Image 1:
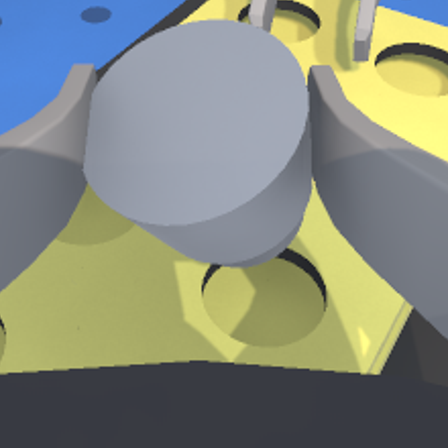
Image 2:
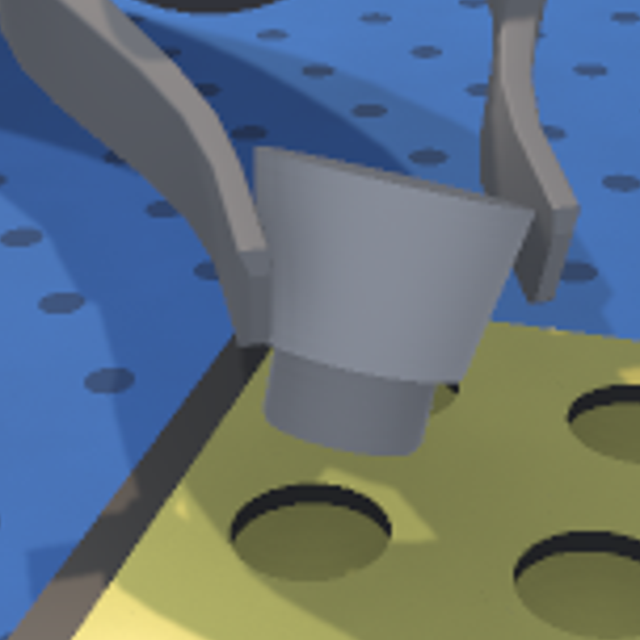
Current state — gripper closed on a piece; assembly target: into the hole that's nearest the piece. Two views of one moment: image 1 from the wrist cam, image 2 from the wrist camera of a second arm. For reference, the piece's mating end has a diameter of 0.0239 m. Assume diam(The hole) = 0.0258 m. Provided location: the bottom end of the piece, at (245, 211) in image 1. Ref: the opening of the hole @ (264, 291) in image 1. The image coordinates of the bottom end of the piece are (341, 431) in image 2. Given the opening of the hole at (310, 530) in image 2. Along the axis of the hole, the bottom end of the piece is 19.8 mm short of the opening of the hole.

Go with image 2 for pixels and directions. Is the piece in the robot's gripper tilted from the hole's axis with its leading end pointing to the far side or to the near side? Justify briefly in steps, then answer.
If it were straight, the piece would be seen about 57° from end-on
It's seen about 77° from end-on
Its tail end leans 77 - 57 = 20° to the far side, so its leading end points to the near side
So: near side
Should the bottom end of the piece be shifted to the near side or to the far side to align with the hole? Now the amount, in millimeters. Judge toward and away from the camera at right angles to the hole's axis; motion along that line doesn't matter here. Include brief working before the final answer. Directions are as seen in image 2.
Image 2: leading end at (341, 431), hole at (310, 530)
Image 1: leading end at (245, 211), hole at (264, 291)
Let g be the gap along the axis, d the offset away from image 2's camera, and s the offset to the right in image 2
s ≈ 5.1 mm
In image 2 it looks 14.3 mm out along the axis: 0.8 g + 0.61 d - 0.01 s = 14.3
In image 1 it looks 14.5 mm out along the axis: 0.61 g - 0.78 d + 0.09 s = 14.5
Solving: g = 19.8 mm, d = -2.5 mm
So: far side, 2.5 mm
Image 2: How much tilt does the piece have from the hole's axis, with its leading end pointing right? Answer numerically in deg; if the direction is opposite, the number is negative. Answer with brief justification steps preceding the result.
Leading end at (341, 431)
30 mm back along its center line: (387, 220)
If it were straight, that would be at (338, 236)
The difference has a component of 51.3 px right
At about 7.48 px/mm, that's 51.3 / 7.48 = 6.9 mm
Its tail end leans asin(6.9 / 30) = 13° that way, so its leading end points left
So: -13
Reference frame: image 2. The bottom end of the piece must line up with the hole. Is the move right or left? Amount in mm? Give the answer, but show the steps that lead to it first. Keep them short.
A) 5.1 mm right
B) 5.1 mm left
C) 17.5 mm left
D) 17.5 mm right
Leading end at (341, 431), hole at (310, 530)
Gap along the axis ≈ 19.8 mm
Pushed straight in, it lands at (342, 538)
Its miss has a component of 32.0 px right
Scale that way ≈ 6.33 px/mm
Offset = 32.0 / 6.33 = 5.1 mm
So: B
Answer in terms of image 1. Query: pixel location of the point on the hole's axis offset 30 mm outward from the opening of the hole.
(272, 186)
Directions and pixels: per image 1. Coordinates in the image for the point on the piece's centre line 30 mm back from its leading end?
(199, 131)
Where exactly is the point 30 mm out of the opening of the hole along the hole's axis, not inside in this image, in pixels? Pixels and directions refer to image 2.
(304, 362)
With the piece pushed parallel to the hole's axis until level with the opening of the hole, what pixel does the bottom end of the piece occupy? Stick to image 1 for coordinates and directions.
(242, 277)
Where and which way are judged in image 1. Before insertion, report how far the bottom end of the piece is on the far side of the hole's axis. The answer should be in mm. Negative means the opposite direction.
3.0
